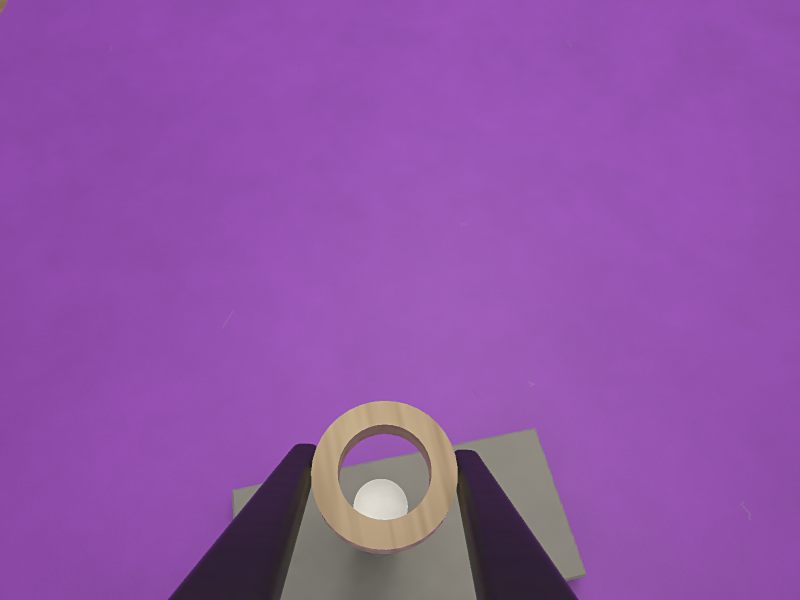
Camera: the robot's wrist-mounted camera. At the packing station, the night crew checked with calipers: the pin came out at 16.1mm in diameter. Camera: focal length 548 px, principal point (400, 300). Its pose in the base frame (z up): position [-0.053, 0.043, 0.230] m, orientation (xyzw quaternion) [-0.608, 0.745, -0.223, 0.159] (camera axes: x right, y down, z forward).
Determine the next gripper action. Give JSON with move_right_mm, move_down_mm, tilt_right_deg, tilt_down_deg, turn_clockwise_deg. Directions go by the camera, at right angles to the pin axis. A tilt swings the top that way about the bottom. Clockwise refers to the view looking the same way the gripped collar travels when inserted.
{"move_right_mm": -0.8, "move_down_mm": 1.9, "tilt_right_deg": 0, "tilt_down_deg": 0, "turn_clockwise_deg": 0}
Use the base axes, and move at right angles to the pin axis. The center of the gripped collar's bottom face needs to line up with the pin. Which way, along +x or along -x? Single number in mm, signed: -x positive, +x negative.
+1.7
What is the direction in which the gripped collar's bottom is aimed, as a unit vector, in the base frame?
[0.00, 0.00, -1.00]
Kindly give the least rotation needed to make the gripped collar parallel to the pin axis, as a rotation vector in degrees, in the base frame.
[0, 0, 0]
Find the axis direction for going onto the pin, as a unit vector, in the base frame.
[0.00, 0.00, -1.00]
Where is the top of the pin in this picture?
(380, 506)
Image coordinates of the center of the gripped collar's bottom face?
(384, 477)
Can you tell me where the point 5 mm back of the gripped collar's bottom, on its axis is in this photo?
(384, 472)
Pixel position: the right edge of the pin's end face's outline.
(407, 506)
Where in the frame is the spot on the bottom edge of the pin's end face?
(380, 535)
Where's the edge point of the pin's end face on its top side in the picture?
(381, 478)
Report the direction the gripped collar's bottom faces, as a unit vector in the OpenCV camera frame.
[-0.03, 0.53, 0.85]
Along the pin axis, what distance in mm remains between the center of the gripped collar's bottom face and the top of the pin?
Unclear when looking along the axis: roughly 19 to 37 mm. A look from the side would help.
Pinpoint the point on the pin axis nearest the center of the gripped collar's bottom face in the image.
(381, 485)
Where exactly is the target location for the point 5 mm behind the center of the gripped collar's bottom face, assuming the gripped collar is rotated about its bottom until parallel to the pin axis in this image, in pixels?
(384, 472)
